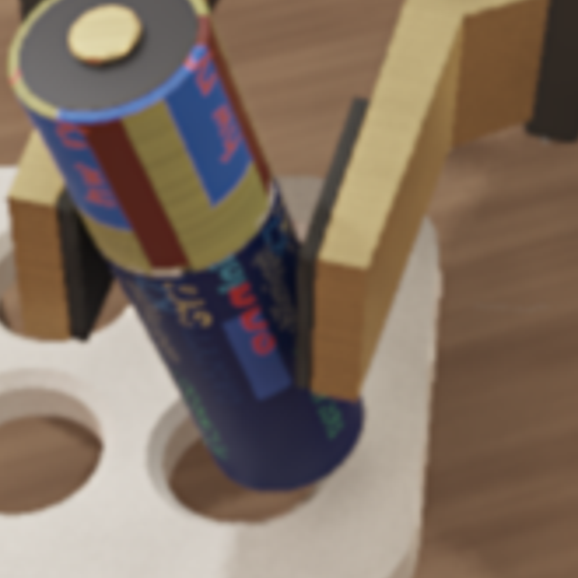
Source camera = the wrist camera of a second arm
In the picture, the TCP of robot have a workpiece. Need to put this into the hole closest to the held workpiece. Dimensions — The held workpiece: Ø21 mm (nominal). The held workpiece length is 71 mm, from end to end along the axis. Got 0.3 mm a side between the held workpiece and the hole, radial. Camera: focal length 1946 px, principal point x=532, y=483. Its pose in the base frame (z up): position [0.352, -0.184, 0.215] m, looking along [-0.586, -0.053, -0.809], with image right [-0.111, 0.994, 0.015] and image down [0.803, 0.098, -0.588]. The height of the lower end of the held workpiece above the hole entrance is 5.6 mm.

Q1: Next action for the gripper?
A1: Swing the workpiece's top 10 degrees right, pivoting on its tip. Move the workpiece 0.65 cm left and 0.17 cm away from the camera. Then push it straight in.
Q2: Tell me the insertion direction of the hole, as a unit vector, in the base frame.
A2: [0.00, 0.00, -1.00]
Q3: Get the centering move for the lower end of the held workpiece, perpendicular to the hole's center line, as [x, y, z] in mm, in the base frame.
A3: [0.4, -6.7, 0.0]
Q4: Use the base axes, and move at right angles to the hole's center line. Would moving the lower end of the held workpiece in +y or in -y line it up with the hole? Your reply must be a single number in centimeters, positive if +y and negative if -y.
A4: -0.67
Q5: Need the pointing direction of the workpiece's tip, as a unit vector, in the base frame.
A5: [-0.08, 0.16, -0.98]
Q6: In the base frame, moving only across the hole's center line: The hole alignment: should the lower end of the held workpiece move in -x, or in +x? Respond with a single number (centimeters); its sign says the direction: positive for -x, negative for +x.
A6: -0.04
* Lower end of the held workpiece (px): x=288, y=426
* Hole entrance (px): x=241, y=449
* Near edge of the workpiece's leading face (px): x=299, y=491
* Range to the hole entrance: 26.2 cm
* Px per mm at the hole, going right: 7.6
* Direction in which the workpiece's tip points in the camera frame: [0.15, 0.53, 0.83]
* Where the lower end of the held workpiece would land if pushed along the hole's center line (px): x=291, y=452
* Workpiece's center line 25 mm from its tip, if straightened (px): x=270, y=298
